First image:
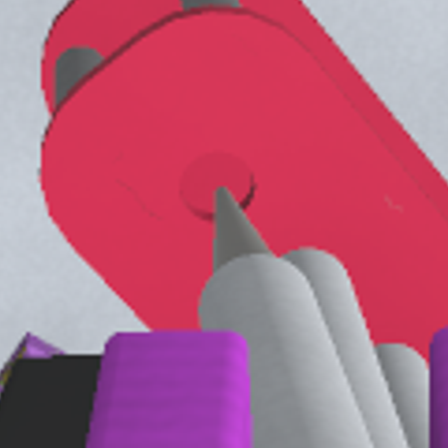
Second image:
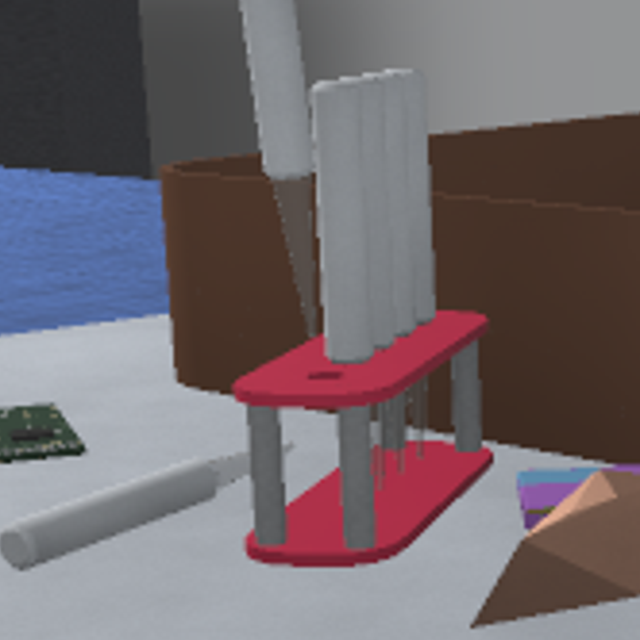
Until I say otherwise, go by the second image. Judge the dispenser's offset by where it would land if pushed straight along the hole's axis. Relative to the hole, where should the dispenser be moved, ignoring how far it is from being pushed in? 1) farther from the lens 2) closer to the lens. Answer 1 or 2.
1
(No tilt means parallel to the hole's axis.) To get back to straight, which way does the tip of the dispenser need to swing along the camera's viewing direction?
Toward the camera
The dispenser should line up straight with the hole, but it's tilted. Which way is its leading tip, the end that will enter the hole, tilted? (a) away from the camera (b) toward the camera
a
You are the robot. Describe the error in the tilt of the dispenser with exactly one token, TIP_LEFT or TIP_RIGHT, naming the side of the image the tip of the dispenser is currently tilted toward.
TIP_RIGHT
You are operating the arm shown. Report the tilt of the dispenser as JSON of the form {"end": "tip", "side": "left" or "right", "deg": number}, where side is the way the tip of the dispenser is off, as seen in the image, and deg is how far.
{"end": "tip", "side": "right", "deg": 4}
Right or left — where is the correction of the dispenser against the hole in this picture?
Right
